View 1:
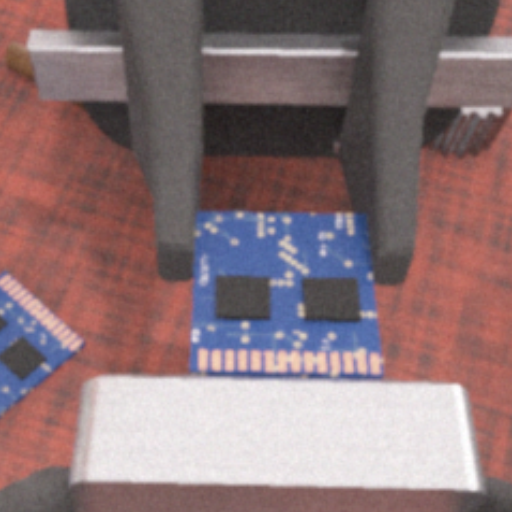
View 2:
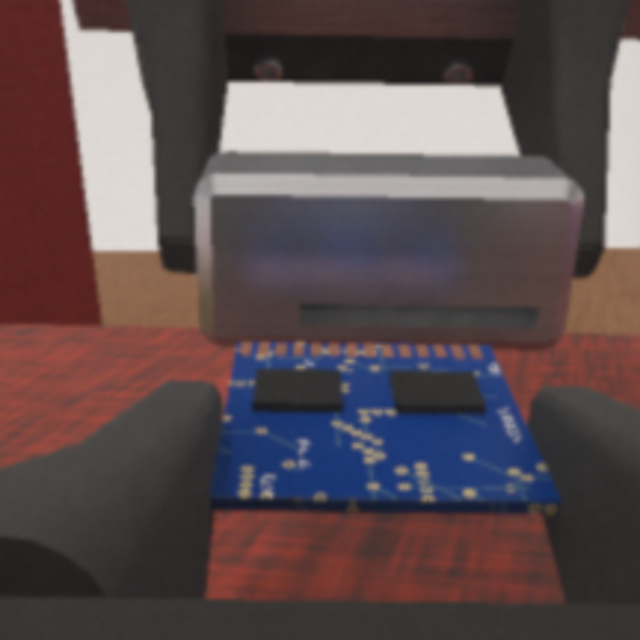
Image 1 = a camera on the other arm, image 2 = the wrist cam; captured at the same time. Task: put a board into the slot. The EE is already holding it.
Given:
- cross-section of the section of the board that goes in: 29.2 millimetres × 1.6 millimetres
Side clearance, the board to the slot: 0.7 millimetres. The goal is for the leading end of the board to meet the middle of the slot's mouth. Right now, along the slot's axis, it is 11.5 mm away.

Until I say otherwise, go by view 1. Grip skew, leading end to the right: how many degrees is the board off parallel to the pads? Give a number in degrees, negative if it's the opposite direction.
0
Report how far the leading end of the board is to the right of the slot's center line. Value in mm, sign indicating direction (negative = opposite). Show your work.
Leading end at (285, 376), slot at (234, 441)
Gap along the axis ≈ 11.5 mm
Pushed straight in, it lands at (288, 441)
Its miss has a component of 53.5 px to the right
Scale that way ≈ 6.98 px/mm
Offset = 53.5 / 6.98 = 7.7 mm
Final answer: 7.7
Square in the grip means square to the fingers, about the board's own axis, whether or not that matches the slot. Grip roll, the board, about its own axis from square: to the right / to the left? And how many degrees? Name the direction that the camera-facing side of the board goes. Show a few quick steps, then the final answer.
Across its leading end, its midline runs from (189, 374) to (382, 378)
Square in the fingers, that would run from (189, 374) to (382, 378)
So it's rolled about 0°
Final answer: 0°
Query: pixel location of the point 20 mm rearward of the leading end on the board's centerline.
(282, 276)
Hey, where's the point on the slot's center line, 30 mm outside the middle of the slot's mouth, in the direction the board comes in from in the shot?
(235, 283)
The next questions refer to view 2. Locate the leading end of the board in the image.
(363, 349)
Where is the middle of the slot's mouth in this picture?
(418, 316)
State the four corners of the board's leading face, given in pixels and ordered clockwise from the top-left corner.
(237, 341), (489, 344), (488, 357), (237, 353)
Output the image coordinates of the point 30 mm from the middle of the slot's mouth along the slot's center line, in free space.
(451, 423)
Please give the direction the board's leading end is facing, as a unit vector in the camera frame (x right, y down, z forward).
[0.00, -0.43, 0.90]
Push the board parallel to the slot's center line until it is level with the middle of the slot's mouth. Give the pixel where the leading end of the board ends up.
(358, 314)
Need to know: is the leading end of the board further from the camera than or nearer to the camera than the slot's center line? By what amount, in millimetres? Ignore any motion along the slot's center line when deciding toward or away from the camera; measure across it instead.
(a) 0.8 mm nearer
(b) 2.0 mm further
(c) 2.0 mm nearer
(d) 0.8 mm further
c
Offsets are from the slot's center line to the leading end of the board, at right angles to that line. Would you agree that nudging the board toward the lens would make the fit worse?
Yes
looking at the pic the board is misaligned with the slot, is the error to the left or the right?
to the left
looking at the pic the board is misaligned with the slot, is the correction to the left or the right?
to the right
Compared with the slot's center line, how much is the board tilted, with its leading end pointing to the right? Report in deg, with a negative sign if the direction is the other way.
0
